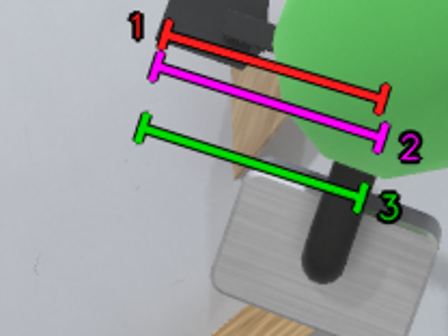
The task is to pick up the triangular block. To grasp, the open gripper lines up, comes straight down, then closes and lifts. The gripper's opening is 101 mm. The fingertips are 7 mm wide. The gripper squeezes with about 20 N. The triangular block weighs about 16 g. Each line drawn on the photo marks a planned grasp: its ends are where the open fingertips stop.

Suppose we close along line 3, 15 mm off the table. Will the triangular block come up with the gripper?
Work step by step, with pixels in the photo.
Open fingertips: (142, 127) and (360, 197)
Way in: clear.
The fingers overlap it by 14 mm from their tips.
Width at the pads: 8 mm
Once gripped, the pads press on it about 20° from head-on.
Weight: about 16 g
Center of mass: (261, 105), 25 mm horizontally from the middle of where it's gripped
The pads can hold that.
Answer: Yes
